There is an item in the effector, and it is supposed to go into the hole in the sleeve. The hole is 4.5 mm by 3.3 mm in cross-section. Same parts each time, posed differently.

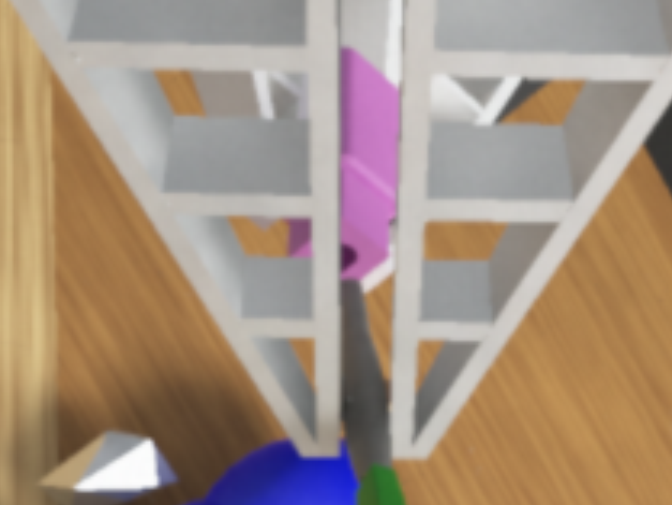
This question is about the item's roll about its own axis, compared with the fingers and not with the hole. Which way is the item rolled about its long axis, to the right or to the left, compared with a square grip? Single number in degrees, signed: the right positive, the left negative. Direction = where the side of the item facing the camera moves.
23

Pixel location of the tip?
[347, 291]

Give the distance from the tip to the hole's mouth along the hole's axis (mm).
4.8 mm

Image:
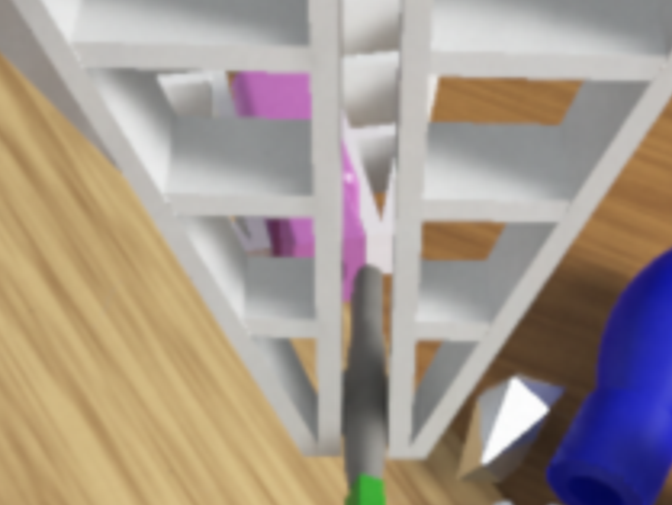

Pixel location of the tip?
[367, 277]

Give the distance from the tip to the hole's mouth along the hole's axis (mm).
4.0 mm

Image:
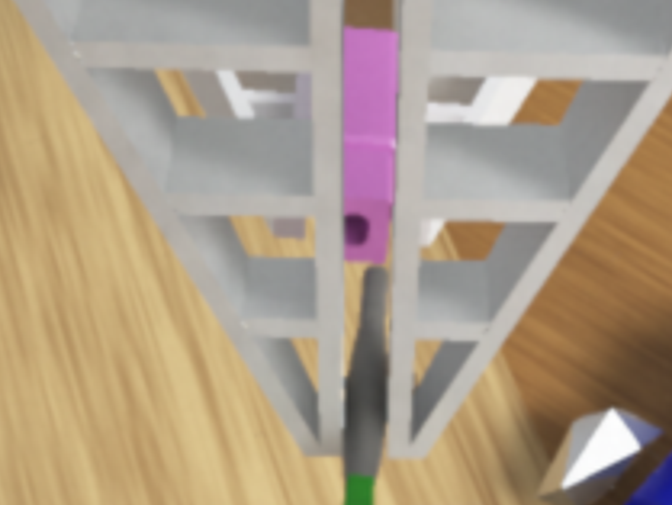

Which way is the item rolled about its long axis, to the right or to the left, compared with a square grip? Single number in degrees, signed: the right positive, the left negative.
4

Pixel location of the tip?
[375, 278]

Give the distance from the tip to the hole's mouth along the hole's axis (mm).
7.9 mm

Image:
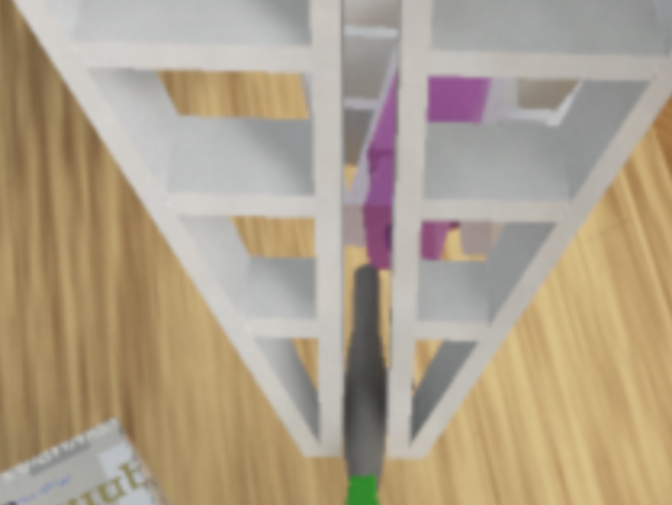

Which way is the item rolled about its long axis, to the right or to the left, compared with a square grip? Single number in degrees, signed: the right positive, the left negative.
-6

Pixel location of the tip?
[367, 277]

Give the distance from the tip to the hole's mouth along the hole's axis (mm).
5.2 mm

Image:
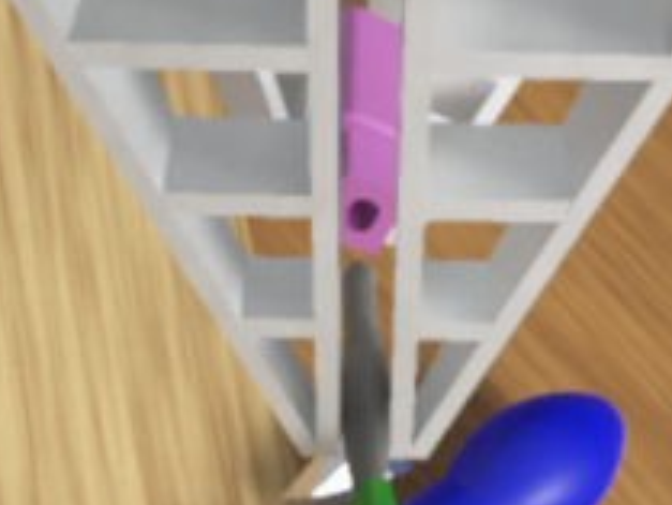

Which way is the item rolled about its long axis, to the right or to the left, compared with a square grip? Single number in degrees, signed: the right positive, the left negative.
28

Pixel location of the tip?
[356, 273]

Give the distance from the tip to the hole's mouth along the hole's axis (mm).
8.6 mm

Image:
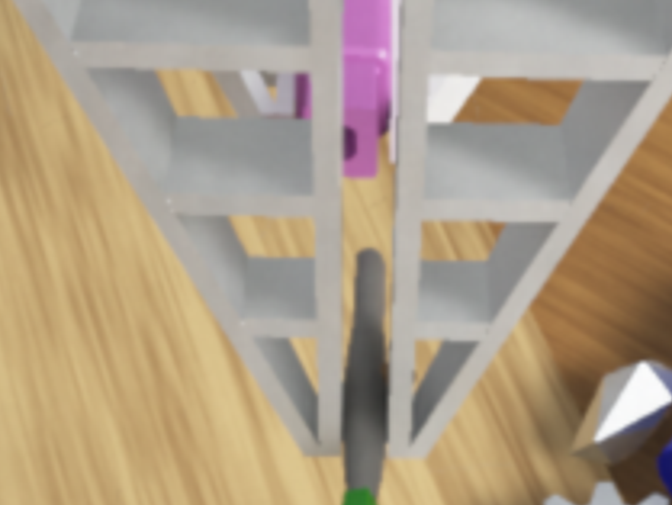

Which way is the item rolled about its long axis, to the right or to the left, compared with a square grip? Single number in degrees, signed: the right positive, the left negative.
-18

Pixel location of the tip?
[371, 260]

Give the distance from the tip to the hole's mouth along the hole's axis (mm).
11.7 mm
